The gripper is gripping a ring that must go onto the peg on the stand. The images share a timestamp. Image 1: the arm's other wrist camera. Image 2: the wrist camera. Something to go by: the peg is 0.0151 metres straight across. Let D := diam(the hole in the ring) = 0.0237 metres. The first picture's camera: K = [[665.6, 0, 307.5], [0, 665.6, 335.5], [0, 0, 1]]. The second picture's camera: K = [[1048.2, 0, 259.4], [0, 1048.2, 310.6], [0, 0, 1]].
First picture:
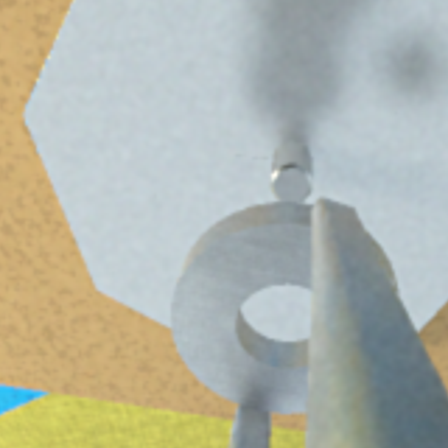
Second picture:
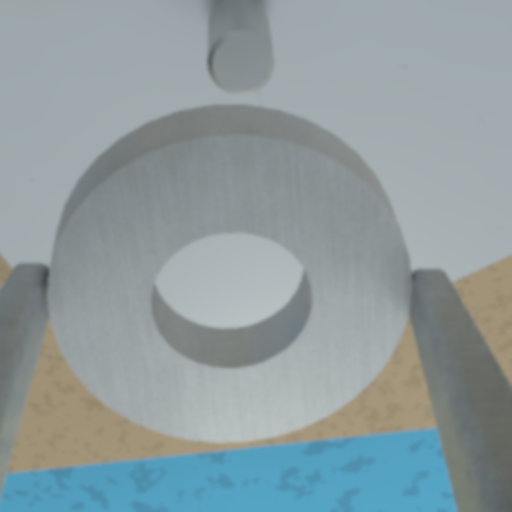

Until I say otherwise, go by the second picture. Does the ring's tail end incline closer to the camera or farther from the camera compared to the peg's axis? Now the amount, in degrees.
0°
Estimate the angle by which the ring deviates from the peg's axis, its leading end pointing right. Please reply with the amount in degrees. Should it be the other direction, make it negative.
-2
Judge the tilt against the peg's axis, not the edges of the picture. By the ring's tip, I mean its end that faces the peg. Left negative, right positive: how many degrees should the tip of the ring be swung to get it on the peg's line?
2°
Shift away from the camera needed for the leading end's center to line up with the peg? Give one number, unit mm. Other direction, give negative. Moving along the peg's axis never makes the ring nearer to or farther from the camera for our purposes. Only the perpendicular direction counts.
-0.9
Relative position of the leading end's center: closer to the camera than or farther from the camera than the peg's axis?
farther
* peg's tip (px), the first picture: [291, 185]
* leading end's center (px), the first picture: [288, 302]
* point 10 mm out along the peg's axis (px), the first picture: [291, 196]
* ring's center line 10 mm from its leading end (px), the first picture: [286, 326]
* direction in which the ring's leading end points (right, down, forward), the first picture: [0.01, -0.59, 0.81]
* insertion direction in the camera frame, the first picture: [-0.01, -0.56, 0.83]
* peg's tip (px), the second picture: [240, 64]
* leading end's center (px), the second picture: [228, 265]
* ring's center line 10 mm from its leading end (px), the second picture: [231, 300]
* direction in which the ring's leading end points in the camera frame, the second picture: [-0.07, -0.55, 0.83]
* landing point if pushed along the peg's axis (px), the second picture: [224, 69]
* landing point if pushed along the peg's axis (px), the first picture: [291, 175]
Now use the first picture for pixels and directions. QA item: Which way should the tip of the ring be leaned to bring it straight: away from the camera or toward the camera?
The tip should be leaned 2° away from the camera.
